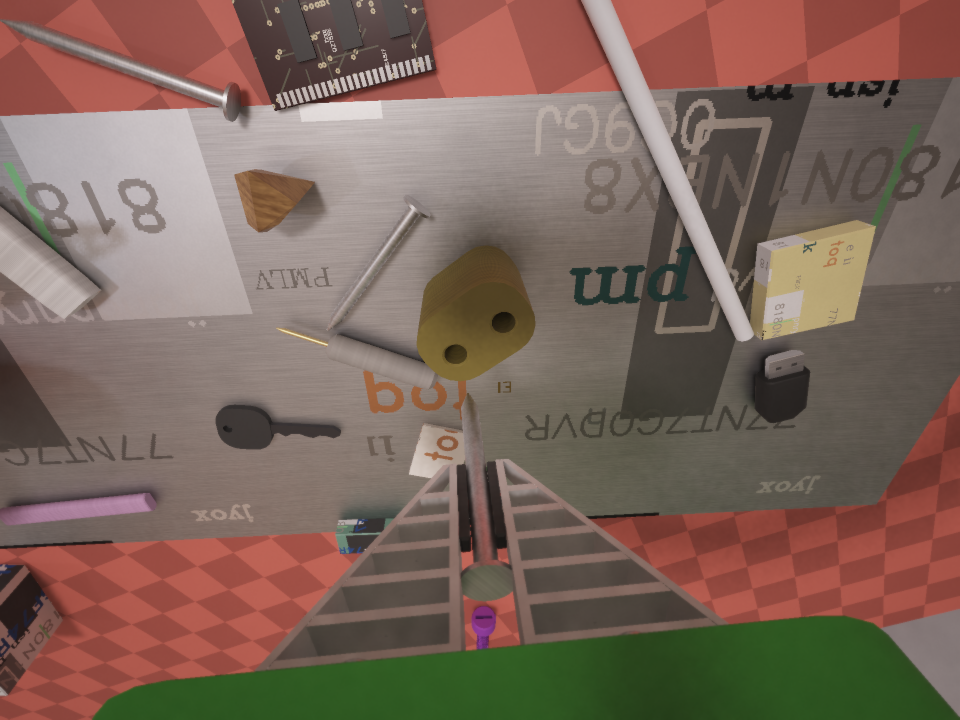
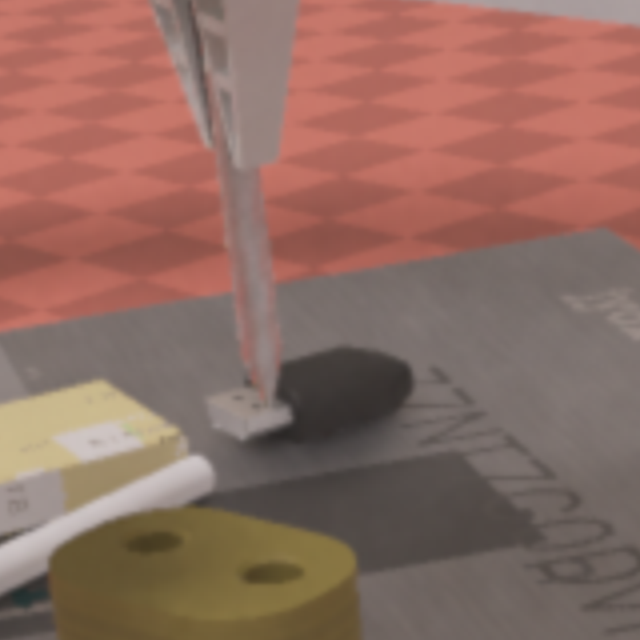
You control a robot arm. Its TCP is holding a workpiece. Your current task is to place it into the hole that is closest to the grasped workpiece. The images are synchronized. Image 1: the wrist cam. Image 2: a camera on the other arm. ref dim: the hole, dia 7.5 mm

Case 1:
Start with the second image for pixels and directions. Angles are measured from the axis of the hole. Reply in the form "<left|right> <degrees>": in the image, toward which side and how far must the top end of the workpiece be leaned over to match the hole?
right 2
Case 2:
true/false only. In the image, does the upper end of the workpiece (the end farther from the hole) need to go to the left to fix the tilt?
false
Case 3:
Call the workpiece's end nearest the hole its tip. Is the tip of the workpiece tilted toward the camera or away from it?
toward
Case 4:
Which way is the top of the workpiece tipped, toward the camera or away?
away
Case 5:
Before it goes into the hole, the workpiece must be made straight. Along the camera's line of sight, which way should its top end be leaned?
Toward the camera
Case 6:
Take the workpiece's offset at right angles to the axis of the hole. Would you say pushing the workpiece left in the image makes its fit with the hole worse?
No
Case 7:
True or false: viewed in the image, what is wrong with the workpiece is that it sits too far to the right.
True
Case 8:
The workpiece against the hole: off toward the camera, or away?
away
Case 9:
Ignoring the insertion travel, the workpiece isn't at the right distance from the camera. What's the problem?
It's too far from the camera.
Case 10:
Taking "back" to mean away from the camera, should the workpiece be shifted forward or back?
forward
